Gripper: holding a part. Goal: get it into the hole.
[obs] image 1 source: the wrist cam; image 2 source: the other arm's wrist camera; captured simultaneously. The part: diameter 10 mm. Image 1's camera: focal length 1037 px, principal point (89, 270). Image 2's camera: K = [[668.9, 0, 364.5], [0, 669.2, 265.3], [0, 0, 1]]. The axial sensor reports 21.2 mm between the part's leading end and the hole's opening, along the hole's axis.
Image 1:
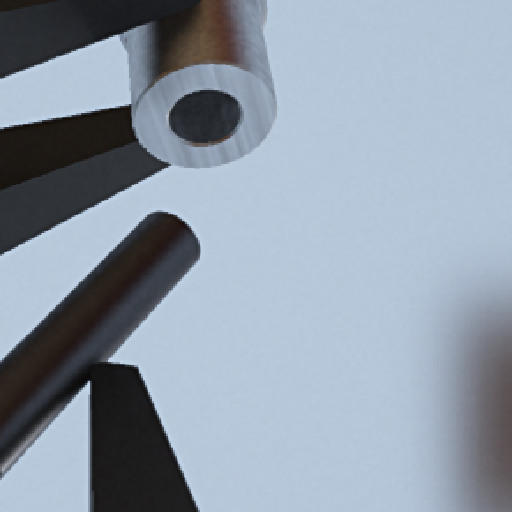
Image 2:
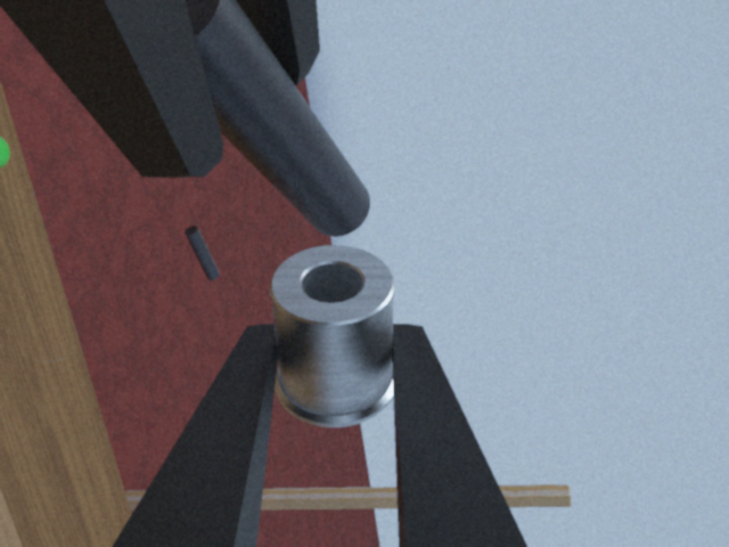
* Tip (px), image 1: (170, 240)
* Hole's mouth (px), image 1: (204, 118)
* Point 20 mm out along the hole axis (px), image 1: (217, 213)
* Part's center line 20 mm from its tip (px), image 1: (93, 321)
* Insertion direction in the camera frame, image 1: [-0.02, -0.78, 0.63]
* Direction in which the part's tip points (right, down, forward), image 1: [0.57, -0.56, 0.60]
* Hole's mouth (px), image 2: (332, 281)
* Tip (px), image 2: (339, 206)
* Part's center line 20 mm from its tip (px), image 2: (287, 144)
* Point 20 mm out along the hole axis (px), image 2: (328, 186)
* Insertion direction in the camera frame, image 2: [0.00, 0.78, 0.62]
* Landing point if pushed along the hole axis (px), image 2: (342, 308)
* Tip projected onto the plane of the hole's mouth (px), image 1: (161, 139)

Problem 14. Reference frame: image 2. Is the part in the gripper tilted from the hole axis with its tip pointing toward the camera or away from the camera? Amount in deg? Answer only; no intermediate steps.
31.8 degrees away

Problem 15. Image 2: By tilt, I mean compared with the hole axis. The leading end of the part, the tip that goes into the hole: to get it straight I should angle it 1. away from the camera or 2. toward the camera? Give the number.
2

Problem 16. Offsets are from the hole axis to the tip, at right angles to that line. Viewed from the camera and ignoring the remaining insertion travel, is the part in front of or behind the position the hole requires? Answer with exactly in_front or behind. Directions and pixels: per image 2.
in_front

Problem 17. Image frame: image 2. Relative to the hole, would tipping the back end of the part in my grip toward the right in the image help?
Yes

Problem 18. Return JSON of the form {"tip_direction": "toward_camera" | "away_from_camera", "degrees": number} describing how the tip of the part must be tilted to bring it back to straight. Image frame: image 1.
{"tip_direction": "toward_camera", "degrees": 14.0}

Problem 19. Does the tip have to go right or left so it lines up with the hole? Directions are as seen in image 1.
Right

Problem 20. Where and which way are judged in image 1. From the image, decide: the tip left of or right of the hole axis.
Left
